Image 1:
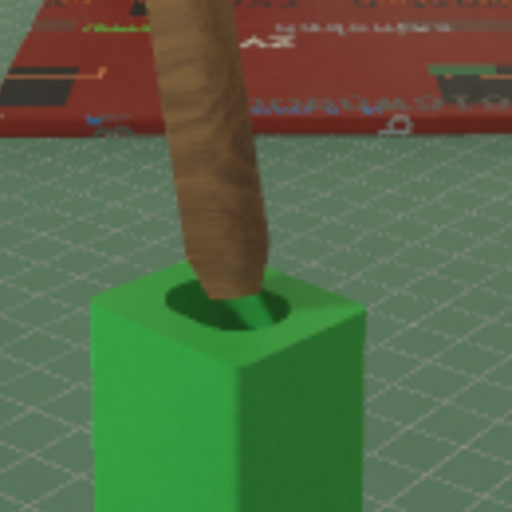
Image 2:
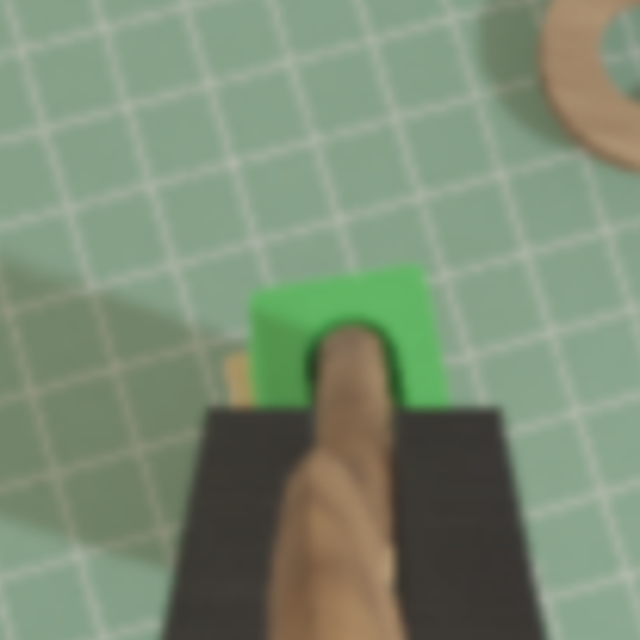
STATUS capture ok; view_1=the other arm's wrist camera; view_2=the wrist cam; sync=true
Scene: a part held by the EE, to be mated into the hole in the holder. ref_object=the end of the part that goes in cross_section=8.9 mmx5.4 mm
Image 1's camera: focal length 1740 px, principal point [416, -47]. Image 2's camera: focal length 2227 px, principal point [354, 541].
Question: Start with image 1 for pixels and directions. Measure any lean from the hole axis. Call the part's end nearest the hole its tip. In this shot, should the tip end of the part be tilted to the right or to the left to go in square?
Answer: It should be tilted to the left.

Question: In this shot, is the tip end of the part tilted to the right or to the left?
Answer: It's tilted to the right.

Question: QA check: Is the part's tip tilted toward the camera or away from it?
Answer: The tip is tilted 19° toward the camera.

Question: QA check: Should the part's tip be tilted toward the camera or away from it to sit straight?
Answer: The tip should be tilted 19° away from the camera.

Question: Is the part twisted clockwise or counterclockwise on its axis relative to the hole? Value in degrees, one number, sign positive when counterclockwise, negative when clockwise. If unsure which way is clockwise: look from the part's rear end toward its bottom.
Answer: -3

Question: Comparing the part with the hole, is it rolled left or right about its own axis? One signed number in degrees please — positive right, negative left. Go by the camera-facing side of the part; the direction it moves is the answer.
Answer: -3

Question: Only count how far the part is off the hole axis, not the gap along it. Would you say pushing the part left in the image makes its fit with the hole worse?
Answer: No

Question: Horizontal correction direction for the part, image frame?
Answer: left
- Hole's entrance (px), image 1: [227, 303]
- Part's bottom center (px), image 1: [235, 295]
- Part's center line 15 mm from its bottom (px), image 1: [208, 129]
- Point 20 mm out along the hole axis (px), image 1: [226, 90]
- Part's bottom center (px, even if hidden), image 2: [353, 368]
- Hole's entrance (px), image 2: [355, 381]
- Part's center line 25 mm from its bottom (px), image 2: [353, 416]
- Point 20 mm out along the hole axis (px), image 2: [366, 334]
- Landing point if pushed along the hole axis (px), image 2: [353, 370]
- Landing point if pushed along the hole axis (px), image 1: [235, 306]

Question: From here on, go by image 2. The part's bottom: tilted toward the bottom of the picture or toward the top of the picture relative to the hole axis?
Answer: Up

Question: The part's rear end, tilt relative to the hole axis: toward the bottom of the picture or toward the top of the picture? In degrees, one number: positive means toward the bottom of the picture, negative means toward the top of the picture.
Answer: 20
